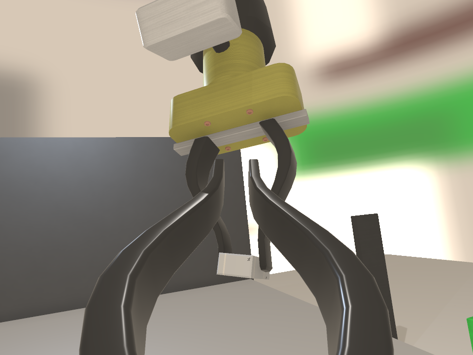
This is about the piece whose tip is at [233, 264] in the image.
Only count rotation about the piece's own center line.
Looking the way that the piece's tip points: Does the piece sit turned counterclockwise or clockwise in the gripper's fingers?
counterclockwise
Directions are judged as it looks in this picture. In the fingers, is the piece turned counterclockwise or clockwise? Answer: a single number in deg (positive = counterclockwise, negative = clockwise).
-11
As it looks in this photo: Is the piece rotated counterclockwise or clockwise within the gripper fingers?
clockwise
